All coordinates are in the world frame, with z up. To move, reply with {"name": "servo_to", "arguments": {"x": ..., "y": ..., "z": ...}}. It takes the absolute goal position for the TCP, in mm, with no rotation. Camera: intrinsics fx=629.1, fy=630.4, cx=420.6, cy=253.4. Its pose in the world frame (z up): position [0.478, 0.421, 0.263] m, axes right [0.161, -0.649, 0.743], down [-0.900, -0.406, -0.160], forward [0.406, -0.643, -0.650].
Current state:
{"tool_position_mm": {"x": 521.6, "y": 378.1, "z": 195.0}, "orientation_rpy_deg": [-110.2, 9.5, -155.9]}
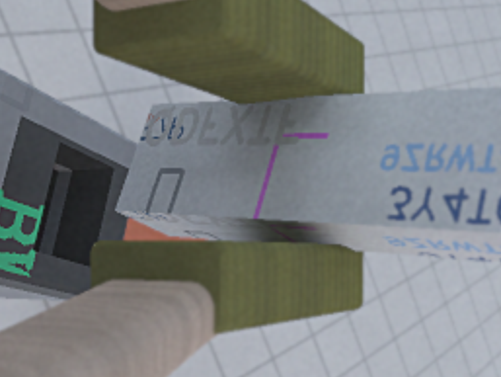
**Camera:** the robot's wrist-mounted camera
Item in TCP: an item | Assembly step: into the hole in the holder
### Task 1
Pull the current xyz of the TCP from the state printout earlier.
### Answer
{"x": 521.6, "y": 378.1, "z": 195.0}
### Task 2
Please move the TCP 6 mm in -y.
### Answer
{"name": "servo_to", "arguments": {"x": 521.6, "y": 372.1, "z": 195.0}}
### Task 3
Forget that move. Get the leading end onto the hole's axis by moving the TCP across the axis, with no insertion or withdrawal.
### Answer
{"name": "servo_to", "arguments": {"x": 516.3, "y": 377.3, "z": 194.7}}
